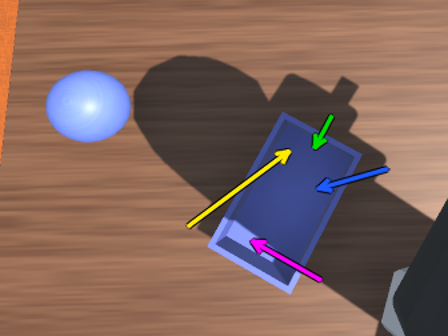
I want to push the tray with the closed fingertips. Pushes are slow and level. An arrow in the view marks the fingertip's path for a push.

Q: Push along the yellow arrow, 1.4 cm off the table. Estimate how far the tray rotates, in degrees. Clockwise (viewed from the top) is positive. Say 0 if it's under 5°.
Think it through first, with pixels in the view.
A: The push goes from (188, 225) to (288, 151).
In the view, it goes mostly right.
The center of mass is at (288, 196).
The push's line passes above the center of mass.
Pushing right, above the center of mass, turns it clockwise.
Answer: 11
